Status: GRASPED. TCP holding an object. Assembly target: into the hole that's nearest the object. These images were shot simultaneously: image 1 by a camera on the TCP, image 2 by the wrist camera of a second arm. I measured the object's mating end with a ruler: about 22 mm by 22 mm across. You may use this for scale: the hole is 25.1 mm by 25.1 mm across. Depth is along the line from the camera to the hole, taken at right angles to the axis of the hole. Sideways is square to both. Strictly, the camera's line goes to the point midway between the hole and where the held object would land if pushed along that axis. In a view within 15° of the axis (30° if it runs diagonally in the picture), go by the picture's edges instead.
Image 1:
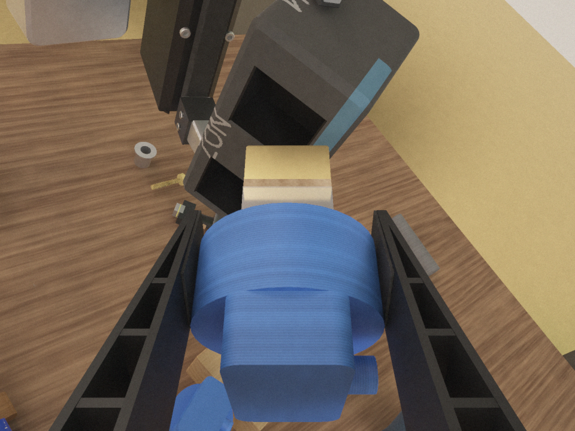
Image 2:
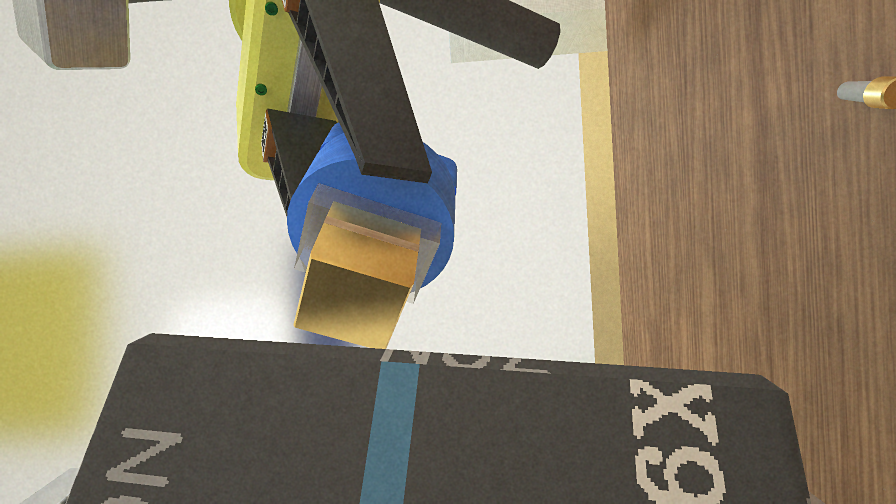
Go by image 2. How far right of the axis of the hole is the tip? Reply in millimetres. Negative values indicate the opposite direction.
1.1
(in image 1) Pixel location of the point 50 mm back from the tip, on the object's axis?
(287, 337)
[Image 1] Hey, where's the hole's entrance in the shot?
(274, 121)
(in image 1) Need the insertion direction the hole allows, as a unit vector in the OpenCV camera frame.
[0.46, -0.66, 0.60]
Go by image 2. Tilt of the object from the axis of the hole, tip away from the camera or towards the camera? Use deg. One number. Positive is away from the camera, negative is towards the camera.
-27.8
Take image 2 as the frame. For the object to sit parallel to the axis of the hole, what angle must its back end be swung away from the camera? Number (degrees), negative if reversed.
-27.8
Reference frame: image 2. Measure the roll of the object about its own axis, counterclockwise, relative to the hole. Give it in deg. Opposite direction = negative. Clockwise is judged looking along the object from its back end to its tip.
24.4
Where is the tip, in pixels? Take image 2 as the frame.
(350, 308)
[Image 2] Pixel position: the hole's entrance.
(332, 369)
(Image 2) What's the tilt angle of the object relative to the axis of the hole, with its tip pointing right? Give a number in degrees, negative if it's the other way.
-3.7
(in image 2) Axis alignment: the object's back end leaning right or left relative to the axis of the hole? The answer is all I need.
Right
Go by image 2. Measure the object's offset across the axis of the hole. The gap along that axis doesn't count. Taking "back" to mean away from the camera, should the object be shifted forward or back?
forward
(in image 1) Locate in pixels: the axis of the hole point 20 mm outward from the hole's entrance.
(241, 159)
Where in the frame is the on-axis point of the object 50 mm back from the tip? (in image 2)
(382, 195)
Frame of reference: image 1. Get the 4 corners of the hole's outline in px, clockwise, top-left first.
(255, 68), (324, 121), (290, 167), (229, 120)
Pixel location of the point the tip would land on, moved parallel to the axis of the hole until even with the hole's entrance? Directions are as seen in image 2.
(335, 382)
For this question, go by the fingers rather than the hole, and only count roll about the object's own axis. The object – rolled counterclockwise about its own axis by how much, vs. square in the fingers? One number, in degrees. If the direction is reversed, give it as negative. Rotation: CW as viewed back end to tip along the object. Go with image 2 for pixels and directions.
0.0
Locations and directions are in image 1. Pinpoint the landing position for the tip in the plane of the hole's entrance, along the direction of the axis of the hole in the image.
(311, 139)
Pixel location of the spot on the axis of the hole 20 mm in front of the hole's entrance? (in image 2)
(352, 268)
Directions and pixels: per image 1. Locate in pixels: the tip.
(287, 170)
